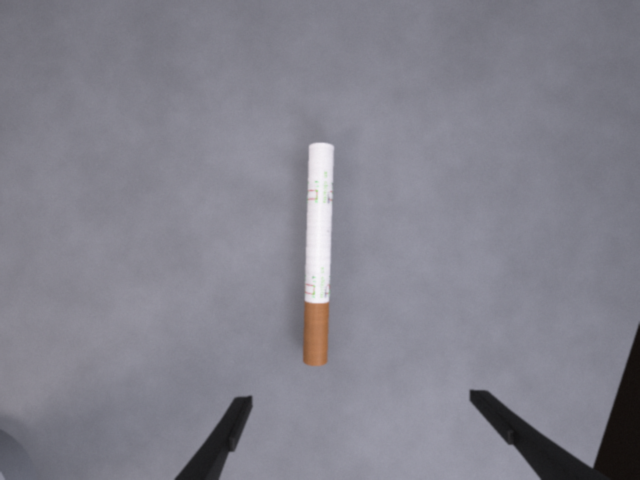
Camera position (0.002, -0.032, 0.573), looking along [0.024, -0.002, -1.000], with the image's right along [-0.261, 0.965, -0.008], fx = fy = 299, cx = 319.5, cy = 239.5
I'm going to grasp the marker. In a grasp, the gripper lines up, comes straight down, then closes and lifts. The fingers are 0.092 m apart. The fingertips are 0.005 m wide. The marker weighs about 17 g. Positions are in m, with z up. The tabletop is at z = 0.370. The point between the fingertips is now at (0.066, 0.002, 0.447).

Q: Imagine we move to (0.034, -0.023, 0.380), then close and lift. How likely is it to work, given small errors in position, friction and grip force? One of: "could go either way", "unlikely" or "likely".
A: could go either way

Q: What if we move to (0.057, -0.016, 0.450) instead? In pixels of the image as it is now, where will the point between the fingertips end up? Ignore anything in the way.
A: (324, 369)

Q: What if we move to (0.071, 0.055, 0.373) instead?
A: (419, 365)
